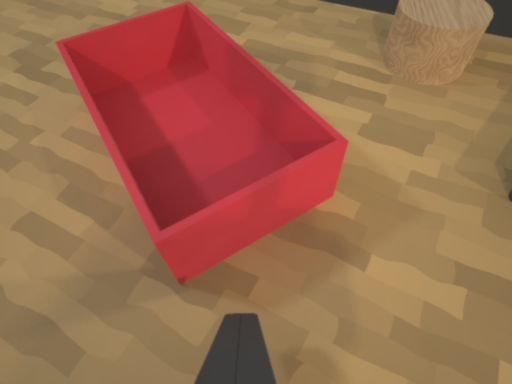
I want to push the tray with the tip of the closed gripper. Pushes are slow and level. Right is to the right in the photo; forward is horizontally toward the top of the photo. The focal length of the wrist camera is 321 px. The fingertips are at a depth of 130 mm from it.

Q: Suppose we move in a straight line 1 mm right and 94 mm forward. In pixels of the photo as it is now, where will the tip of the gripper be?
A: [248, 148]

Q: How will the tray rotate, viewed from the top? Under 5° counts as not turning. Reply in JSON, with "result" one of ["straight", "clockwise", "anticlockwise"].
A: {"result": "anticlockwise"}
